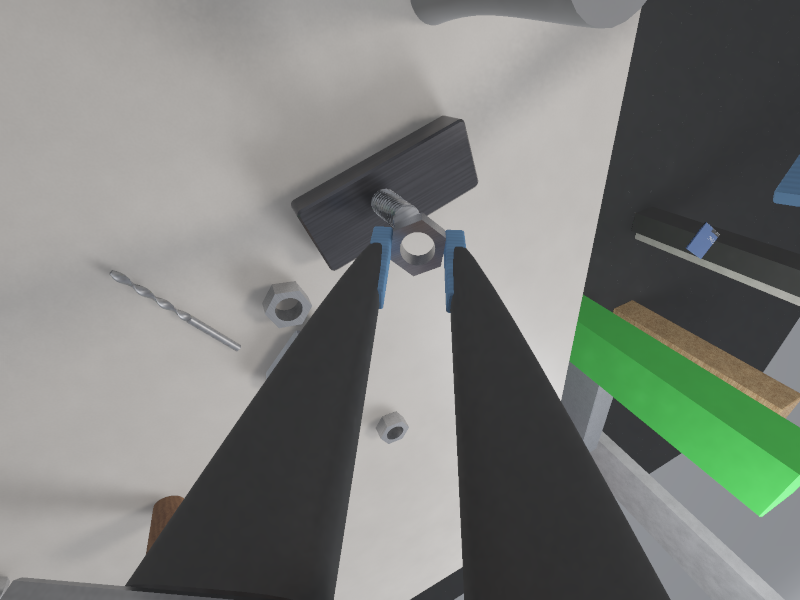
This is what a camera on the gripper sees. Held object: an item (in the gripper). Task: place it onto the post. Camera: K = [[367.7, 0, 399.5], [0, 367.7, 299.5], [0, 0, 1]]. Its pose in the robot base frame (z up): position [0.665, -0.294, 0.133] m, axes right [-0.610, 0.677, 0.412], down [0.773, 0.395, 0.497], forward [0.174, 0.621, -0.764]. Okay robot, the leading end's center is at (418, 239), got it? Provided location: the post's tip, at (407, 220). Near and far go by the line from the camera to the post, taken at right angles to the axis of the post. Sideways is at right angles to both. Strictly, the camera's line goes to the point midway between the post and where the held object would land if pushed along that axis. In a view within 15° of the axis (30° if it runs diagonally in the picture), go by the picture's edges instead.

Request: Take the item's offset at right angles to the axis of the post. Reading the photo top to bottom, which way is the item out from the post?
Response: Toward the bottom
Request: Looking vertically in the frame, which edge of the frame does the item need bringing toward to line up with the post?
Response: The top edge
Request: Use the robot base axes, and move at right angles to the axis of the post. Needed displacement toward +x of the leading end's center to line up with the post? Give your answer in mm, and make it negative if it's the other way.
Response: -3.4
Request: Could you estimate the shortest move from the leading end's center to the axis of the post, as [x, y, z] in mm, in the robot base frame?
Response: [-3.4, -6.5, 0.0]
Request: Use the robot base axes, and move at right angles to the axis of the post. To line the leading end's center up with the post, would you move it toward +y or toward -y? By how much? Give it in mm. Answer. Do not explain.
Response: -y, 6.5 mm
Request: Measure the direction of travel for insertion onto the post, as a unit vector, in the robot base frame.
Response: [0.00, 0.00, -1.00]
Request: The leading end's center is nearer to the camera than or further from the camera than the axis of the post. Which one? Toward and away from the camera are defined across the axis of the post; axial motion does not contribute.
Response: further
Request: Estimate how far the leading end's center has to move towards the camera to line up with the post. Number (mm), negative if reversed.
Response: 6.5
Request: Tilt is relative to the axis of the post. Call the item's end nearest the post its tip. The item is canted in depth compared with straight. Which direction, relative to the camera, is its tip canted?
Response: Away from the camera
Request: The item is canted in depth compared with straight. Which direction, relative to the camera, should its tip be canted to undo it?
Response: Toward the camera
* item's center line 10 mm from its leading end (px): (417, 249)
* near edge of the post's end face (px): (397, 211)
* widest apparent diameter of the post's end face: 30 px
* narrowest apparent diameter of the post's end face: 25 px
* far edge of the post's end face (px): (416, 227)
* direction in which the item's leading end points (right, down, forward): [0.06, -0.48, 0.88]
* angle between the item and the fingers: 13°
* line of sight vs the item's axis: 19°
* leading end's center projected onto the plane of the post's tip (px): (412, 235)
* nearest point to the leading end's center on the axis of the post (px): (412, 224)
